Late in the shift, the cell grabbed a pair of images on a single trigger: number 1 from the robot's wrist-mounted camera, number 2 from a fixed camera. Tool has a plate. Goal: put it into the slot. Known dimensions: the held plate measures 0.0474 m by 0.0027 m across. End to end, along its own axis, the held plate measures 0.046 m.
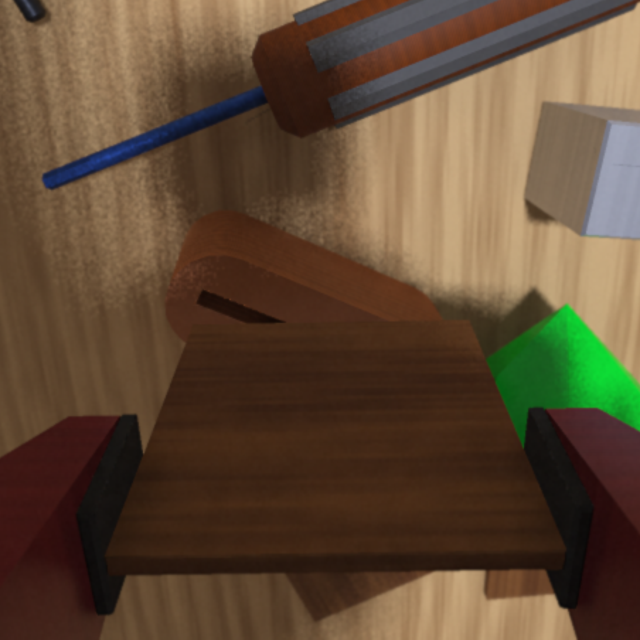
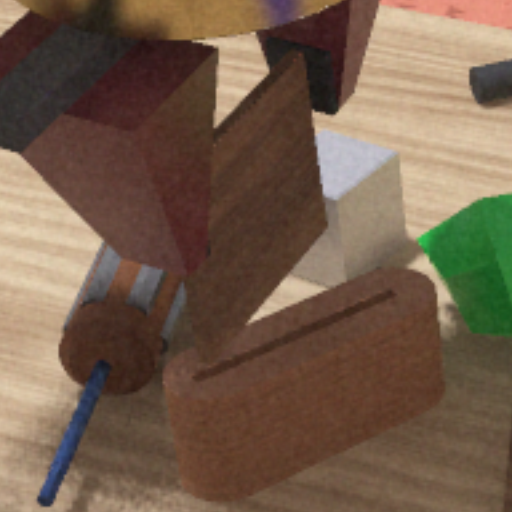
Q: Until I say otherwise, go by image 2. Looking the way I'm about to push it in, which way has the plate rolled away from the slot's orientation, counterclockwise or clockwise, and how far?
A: Counterclockwise, 27.8°.

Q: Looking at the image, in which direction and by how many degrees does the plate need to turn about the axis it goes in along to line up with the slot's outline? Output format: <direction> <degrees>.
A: clockwise 27.8

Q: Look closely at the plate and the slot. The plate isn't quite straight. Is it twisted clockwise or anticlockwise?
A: anticlockwise

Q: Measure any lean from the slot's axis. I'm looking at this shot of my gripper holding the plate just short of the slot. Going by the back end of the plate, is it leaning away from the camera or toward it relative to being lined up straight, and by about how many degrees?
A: Toward the camera, 6.3°

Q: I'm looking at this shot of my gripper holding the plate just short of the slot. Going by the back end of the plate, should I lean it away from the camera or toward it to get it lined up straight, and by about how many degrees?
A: Away from the camera, 6.3°

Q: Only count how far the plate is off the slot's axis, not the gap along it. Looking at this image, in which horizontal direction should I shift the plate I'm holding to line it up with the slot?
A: To the right.

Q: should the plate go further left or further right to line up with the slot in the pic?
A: further right

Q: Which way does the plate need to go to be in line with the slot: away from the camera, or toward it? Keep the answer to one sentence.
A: It needs to go toward the camera.

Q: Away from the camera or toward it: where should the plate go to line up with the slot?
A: Toward it

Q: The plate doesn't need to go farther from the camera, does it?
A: No, it doesn't.
